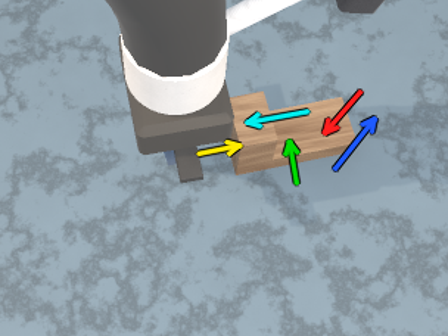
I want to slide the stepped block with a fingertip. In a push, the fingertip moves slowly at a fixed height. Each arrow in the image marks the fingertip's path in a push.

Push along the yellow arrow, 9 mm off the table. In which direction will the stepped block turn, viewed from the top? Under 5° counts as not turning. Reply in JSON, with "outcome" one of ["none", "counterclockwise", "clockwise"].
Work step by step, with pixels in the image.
The push goes from (199, 153) to (239, 145).
In the image, it goes mostly right.
The center of mass is at (274, 133). Projected to the push's height, it's at (273, 138).
The push's line passes through the center of mass.
Pushing right, through the center of mass, slides it with almost no turn.
Answer: {"outcome": "none"}
